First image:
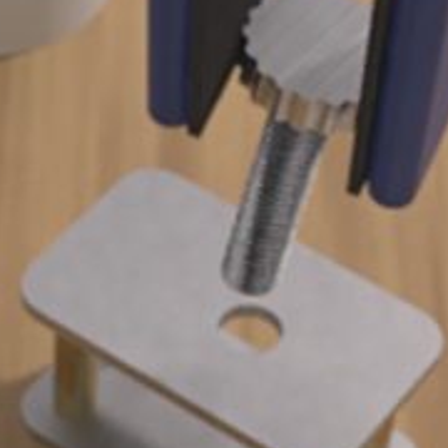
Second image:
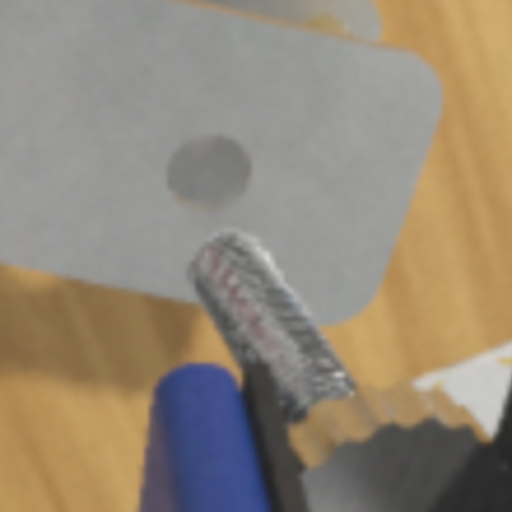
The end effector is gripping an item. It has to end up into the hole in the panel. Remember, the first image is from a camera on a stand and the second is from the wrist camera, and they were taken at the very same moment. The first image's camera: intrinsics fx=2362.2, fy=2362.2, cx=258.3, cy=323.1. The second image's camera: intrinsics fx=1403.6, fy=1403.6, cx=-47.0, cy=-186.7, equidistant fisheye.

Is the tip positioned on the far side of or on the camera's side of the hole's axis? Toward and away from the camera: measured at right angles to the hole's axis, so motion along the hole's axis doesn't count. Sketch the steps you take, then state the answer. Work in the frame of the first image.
The first image: tip at (249, 274), hole at (250, 329)
The second image: tip at (226, 264), hole at (208, 173)
Let g be the gap along the axis, d the offset away from the first image's camera, and s the offset to the right in the first image
s ≈ -0.7 mm
In the first image it looks 5.4 mm out along the axis: 0.65 g + 0.76 d = 5.4
In the second image it looks 6.8 mm out along the axis: 0.41 g - 0.91 d + 0.05 s = 6.8
Solving: g = 11.2 mm, d = -2.5 mm
So: camera's side
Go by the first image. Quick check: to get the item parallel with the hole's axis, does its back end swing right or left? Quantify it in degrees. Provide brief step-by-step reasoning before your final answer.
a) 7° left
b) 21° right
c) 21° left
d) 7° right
Tip at (249, 274)
30 mm back along its center line: (315, 69)
If it were straight, that would be at (274, 52)
The difference has a component of 42.7 px right
At about 11.17 px/mm, that's 42.7 / 11.17 = 3.8 mm
Its back end leans asin(3.8 / 30) = 7° that way, so its tip points left
So: a
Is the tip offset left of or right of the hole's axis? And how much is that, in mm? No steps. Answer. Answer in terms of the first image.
0.7 mm left
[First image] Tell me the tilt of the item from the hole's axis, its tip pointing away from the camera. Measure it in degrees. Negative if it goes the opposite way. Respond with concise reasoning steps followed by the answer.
If it were straight, the item would be seen about 42° from end-on
It's seen about 40° from end-on
Its back end leans 42 - 40 = 2° towards the camera, so its tip points away from the camera
So: +2
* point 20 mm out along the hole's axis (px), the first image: (265, 196)
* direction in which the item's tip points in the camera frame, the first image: [-0.20, 0.60, 0.78]
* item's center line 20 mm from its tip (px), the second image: (313, 404)
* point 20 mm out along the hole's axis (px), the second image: (246, 287)
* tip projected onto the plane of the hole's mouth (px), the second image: (207, 203)
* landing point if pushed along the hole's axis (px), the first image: (241, 346)
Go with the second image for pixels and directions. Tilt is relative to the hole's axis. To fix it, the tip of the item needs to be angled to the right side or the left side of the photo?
It needs to be angled to the right side.
